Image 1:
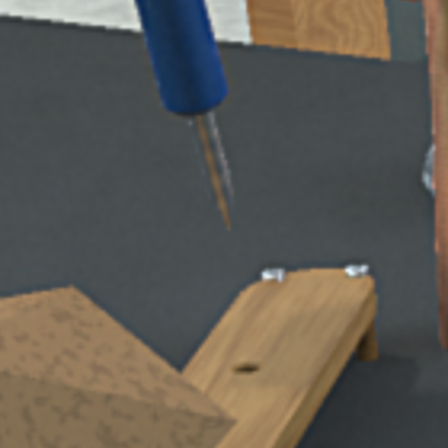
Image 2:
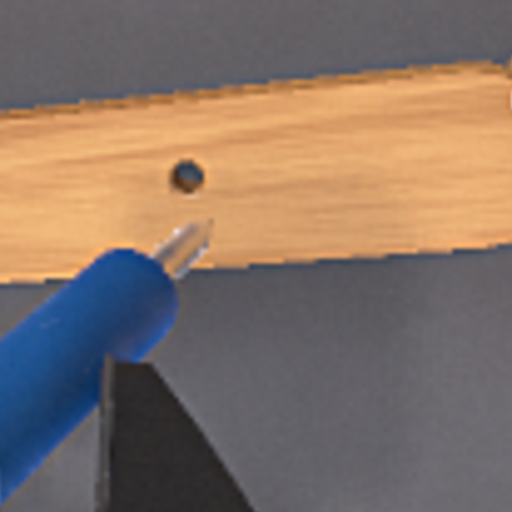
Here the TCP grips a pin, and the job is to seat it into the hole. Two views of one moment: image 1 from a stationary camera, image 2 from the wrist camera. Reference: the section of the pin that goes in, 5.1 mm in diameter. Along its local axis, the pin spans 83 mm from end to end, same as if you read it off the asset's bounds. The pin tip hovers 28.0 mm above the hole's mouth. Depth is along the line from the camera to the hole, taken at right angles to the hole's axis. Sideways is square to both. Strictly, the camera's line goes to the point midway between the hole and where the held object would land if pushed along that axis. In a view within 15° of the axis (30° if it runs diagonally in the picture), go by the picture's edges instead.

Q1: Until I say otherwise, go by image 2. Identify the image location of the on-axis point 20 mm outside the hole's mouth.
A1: x=165, y=221
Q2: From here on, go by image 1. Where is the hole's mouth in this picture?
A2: x=247, y=367
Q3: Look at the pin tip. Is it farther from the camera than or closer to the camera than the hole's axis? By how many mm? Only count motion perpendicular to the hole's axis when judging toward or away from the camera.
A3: 9.4 mm farther
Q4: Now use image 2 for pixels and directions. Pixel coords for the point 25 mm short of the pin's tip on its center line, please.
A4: x=147, y=280
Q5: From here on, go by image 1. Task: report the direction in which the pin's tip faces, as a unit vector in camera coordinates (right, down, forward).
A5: [0.15, 0.86, 0.48]
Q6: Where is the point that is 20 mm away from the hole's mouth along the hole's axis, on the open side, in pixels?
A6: x=234, y=277
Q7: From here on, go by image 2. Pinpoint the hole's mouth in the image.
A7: x=186, y=178
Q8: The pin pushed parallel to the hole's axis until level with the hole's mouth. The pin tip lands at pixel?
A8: x=236, y=161
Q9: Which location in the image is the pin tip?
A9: x=211, y=221
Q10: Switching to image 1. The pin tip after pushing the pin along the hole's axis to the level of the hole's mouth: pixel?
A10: x=247, y=352
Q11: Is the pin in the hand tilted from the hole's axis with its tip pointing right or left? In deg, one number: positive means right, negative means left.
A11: 6
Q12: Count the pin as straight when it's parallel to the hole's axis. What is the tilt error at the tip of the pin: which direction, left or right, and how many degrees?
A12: Right, 6°
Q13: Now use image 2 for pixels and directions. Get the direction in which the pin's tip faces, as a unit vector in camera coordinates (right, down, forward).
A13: [0.42, -0.24, 0.87]
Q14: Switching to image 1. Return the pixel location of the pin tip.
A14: x=230, y=227
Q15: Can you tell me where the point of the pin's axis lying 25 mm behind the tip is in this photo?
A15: x=202, y=122
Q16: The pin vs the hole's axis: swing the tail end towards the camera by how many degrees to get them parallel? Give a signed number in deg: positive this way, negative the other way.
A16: -10
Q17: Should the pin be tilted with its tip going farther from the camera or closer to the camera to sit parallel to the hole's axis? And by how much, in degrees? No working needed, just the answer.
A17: 10° closer
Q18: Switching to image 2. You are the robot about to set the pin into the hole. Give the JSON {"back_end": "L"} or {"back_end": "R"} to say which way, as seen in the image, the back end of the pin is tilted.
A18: {"back_end": "L"}
